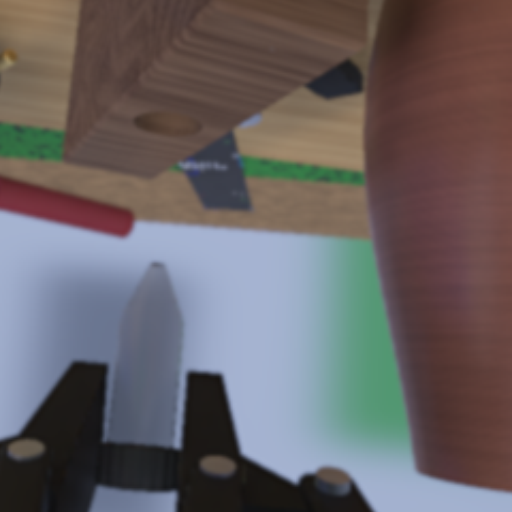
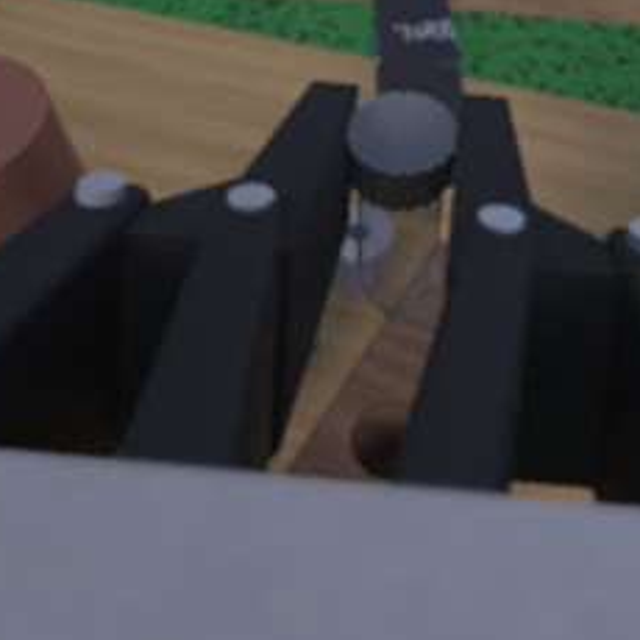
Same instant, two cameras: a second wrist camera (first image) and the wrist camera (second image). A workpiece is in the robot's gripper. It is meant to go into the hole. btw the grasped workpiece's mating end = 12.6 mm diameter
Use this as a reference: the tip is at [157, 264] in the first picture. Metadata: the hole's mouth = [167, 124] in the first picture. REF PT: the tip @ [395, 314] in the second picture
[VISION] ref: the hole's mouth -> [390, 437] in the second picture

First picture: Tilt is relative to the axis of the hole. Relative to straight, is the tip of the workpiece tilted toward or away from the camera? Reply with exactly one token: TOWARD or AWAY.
AWAY

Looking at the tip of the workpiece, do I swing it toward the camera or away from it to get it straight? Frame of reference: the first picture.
Toward

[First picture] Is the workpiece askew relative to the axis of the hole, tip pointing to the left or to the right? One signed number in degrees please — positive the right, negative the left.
1

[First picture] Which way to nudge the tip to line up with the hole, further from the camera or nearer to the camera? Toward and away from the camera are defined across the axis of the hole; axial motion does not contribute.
Nearer
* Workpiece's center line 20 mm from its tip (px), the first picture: [148, 365]
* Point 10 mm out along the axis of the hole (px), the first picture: [163, 171]
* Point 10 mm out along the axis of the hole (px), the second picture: [392, 402]
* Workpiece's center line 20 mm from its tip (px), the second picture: [398, 235]
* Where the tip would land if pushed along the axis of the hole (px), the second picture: [390, 419]
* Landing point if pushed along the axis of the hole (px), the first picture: [169, 130]
